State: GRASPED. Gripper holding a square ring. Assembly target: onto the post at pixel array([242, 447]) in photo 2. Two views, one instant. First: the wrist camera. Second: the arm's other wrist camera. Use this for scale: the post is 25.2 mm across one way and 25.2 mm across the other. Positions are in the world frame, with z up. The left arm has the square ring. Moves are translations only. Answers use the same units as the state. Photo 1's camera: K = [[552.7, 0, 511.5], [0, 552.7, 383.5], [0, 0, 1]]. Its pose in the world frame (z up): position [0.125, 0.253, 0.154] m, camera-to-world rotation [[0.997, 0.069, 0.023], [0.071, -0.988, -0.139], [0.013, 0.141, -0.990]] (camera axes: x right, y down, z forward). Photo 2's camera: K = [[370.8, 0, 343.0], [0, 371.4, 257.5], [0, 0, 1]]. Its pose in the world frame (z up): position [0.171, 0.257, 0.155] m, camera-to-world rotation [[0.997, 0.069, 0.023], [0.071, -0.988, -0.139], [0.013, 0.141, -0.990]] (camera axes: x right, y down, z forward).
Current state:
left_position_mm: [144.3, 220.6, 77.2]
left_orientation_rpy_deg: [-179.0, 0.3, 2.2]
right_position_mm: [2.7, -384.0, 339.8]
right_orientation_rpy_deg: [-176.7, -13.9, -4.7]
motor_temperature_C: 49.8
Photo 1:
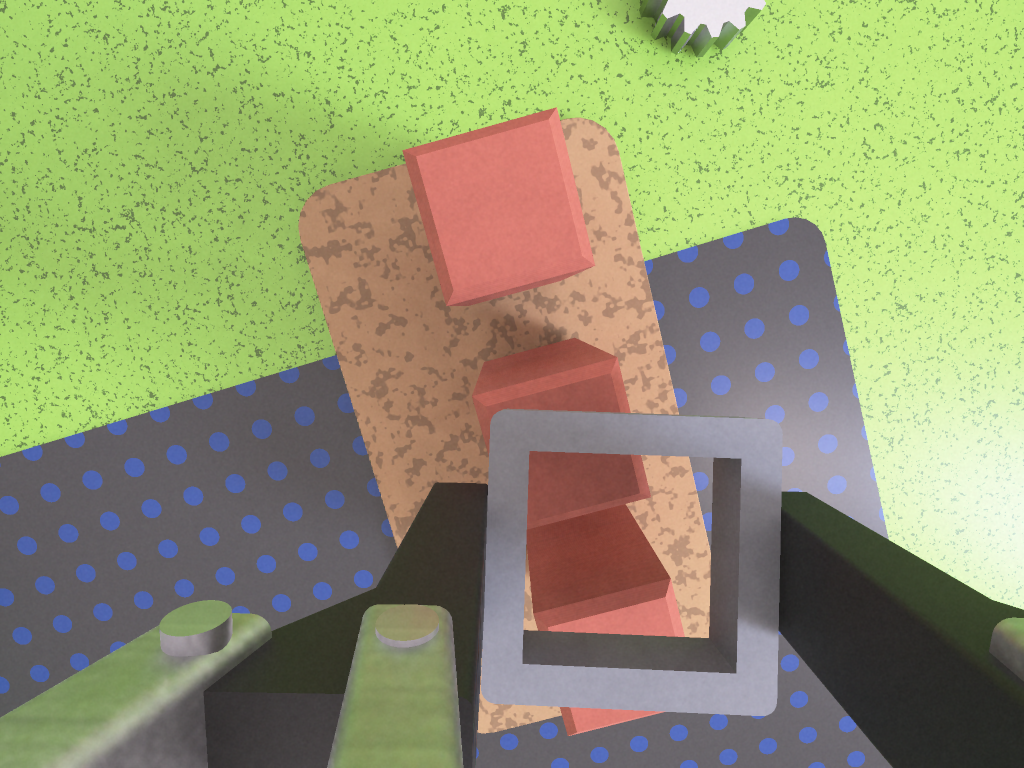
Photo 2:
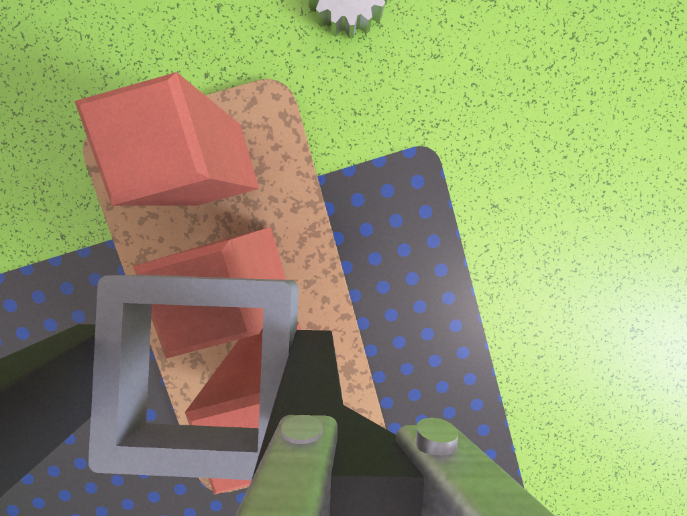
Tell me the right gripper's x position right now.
2.7

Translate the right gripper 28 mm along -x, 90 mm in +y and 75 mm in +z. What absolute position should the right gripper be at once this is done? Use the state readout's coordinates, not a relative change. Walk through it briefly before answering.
Now at [2.7, -384.0, 339.8]
Move by [-28.0, 90.0, 75.0]
x: 2.7 - 28.0 = -25.3
y: -384.0 + 90.0 = -294.0
z: 339.8 + 75.0 = 414.8
Final answer: [-25.3, -294.0, 414.8]
